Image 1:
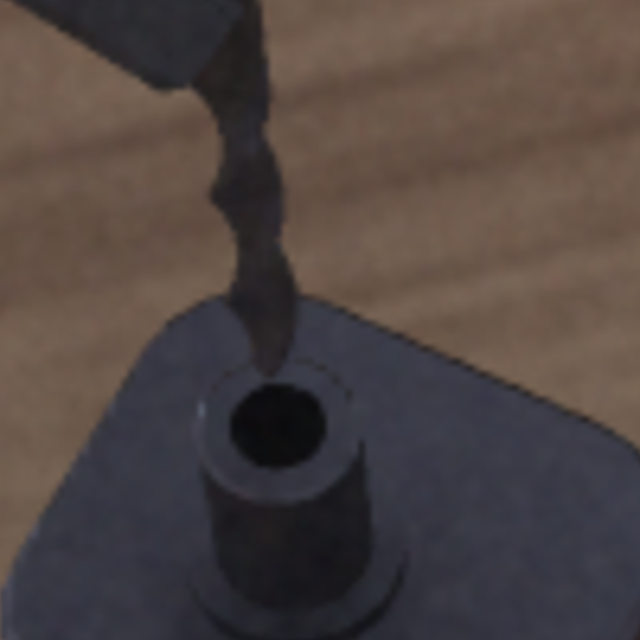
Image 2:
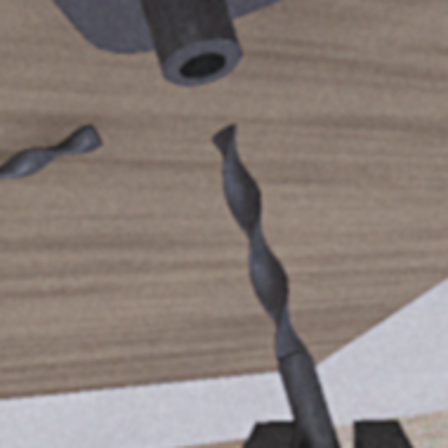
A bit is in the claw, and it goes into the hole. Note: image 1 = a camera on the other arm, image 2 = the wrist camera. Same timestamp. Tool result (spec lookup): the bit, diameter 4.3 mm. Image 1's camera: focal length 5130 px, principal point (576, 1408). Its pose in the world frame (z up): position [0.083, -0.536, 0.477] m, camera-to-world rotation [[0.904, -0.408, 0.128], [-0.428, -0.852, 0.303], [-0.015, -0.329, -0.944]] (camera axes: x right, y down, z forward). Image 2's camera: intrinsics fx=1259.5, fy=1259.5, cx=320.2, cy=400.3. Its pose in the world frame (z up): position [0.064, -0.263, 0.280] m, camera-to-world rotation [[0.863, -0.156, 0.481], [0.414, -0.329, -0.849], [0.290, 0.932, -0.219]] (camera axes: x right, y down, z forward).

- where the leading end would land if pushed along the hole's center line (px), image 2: (203, 66)
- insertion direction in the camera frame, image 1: [0.01, 0.33, 0.94]
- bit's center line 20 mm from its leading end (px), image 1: (240, 156)
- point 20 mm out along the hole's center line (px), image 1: (253, 246)
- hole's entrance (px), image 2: (203, 66)
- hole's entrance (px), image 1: (278, 426)
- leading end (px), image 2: (223, 132)
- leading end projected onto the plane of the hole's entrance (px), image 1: (278, 426)
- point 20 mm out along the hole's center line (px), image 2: (249, 215)
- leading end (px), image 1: (267, 348)
